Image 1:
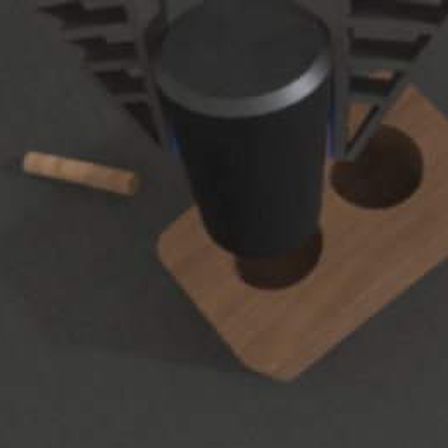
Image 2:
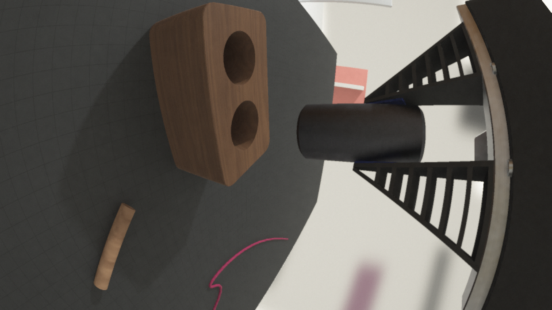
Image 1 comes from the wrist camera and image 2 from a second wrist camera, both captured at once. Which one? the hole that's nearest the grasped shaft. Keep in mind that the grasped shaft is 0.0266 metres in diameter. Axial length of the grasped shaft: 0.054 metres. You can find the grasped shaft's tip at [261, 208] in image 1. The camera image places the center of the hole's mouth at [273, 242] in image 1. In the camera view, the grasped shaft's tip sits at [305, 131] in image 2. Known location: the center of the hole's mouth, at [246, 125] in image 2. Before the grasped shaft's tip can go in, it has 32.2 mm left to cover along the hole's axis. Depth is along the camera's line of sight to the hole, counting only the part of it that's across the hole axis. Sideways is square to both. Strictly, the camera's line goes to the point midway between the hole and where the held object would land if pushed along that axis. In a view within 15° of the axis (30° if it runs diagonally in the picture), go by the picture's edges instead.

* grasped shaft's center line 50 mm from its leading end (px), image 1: [243, 58]
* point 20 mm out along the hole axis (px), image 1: [260, 219]
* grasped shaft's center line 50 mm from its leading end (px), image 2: [411, 135]
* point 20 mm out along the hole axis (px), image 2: [280, 131]
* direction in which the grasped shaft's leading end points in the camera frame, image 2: [-0.88, -0.06, 0.48]
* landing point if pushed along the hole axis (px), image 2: [248, 122]
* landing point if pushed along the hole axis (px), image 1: [282, 248]
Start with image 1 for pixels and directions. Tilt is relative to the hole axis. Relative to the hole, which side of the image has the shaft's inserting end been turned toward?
Left
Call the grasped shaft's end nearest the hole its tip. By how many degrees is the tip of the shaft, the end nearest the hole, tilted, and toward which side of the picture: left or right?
9.4° to the left
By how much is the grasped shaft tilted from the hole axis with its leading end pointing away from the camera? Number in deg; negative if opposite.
-4.2
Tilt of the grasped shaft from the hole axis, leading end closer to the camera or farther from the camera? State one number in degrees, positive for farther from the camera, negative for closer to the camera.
-4.2
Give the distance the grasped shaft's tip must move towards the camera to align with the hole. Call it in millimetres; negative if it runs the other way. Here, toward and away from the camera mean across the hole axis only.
-3
